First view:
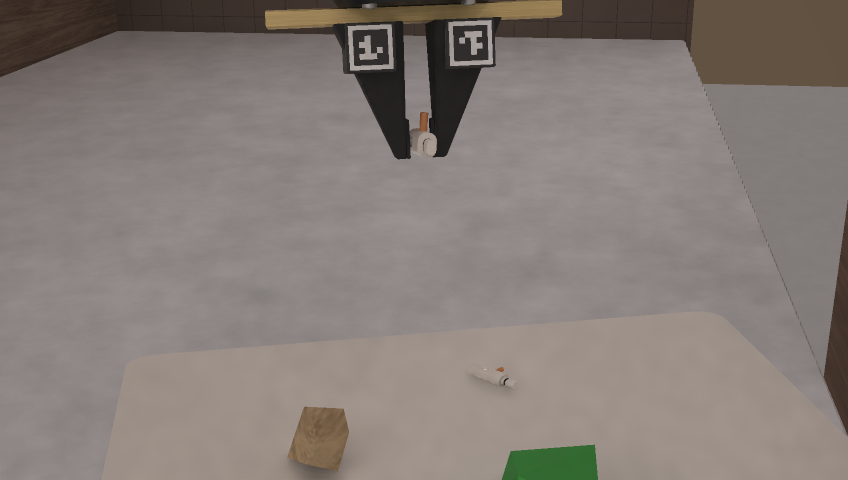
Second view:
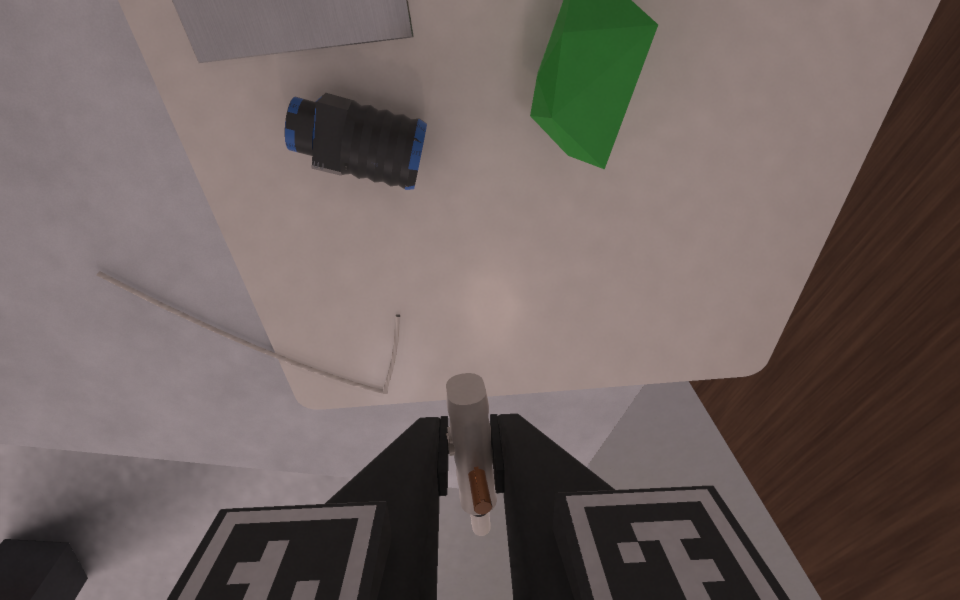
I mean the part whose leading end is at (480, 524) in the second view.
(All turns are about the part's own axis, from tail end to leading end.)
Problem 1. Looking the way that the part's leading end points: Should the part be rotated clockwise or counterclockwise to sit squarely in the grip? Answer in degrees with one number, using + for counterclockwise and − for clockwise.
-6
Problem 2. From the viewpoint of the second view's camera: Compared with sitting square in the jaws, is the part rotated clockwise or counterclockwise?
Counterclockwise
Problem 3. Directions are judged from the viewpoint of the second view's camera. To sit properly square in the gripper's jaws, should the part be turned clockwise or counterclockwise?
Clockwise
